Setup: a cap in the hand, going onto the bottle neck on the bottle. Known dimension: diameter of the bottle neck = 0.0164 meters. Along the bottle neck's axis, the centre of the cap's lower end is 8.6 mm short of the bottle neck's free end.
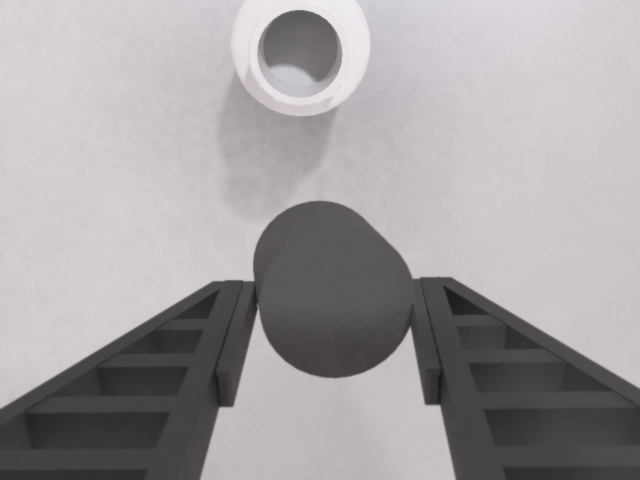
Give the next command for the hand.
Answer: Swing the cap's tail end 6° left and 6° down in the image, pivoting on its leading end. Move the cap 2.7 mm left and 32.1 mm up in the image. Then guide it straight on.

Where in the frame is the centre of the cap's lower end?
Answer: (317, 264)

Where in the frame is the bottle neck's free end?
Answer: (299, 54)

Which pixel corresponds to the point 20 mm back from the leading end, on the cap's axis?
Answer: (337, 301)

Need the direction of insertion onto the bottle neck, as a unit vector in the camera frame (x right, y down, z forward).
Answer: [-0.02, -0.32, 0.95]

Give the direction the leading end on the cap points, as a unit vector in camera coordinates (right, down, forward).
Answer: [-0.13, -0.21, 0.97]

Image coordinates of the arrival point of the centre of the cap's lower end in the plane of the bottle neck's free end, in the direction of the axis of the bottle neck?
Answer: (317, 247)

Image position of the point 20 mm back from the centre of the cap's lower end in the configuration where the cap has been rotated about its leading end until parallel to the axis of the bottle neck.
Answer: (320, 316)
